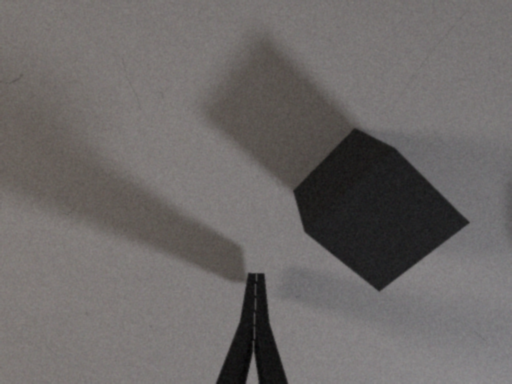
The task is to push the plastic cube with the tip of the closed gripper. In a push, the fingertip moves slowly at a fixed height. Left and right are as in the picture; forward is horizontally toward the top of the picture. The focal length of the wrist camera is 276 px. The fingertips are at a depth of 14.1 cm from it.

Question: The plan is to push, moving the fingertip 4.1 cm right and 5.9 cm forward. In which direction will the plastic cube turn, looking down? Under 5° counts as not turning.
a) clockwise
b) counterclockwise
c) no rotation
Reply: a

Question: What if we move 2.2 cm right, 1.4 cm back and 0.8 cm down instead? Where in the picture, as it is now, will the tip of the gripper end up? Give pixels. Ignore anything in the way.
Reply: [296, 298]

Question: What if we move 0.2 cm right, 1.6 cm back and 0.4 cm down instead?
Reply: [259, 306]

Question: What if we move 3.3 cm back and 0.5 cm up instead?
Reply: [255, 343]

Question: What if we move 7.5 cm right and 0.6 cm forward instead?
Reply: [405, 281]
